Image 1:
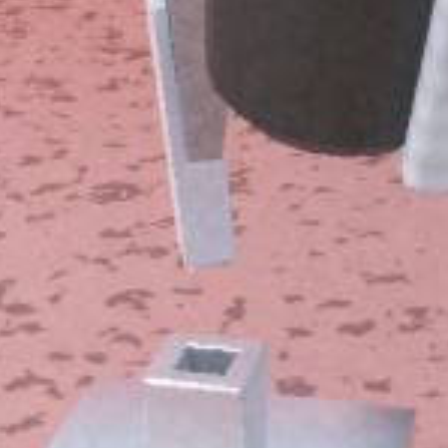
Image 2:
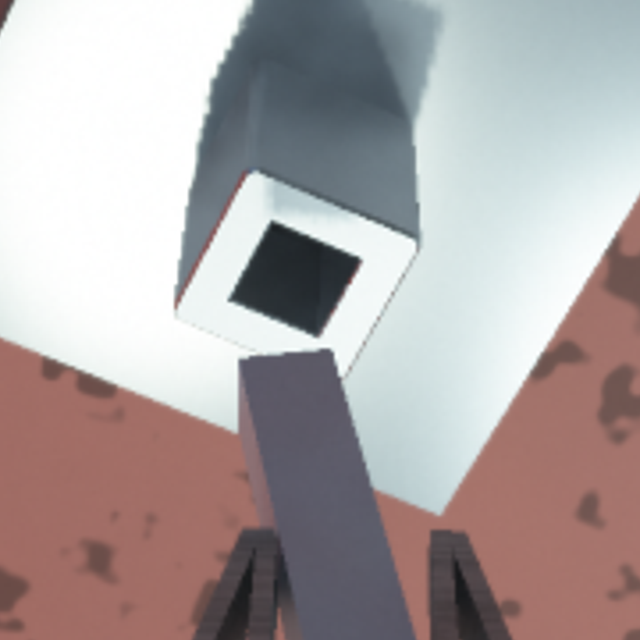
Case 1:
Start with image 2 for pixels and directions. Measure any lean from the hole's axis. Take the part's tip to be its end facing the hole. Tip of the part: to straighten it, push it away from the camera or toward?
Away
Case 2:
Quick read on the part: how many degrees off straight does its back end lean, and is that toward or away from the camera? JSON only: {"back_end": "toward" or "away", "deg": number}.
{"back_end": "away", "deg": 7}
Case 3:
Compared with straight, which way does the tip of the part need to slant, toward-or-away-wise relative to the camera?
Away from the camera
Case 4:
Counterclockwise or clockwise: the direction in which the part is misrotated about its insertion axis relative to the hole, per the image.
counterclockwise
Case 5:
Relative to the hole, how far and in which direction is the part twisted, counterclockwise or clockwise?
It's twisted 26° counterclockwise.
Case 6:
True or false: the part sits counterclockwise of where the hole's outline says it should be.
True.
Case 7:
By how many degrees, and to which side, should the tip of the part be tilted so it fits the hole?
11° to the right
